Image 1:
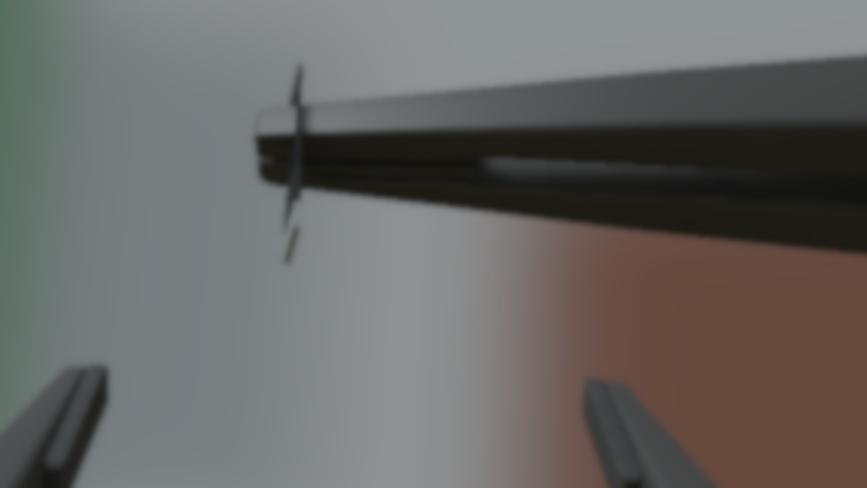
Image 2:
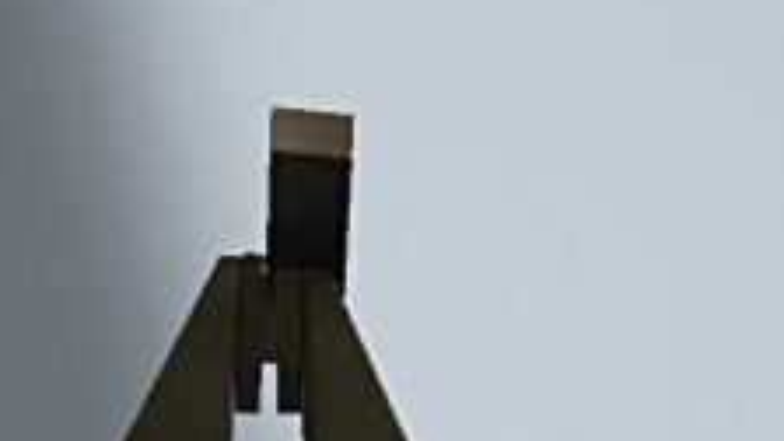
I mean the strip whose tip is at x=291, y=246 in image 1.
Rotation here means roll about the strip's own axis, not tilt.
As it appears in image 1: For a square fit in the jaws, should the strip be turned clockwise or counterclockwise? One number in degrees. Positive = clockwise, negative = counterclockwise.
-12
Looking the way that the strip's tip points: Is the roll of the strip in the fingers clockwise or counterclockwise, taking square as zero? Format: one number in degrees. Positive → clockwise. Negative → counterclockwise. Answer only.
-12
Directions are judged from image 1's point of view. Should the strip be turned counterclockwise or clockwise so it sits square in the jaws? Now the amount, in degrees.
counterclockwise, 12°
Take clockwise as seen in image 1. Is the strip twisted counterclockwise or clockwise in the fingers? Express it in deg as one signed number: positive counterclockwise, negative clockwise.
-12
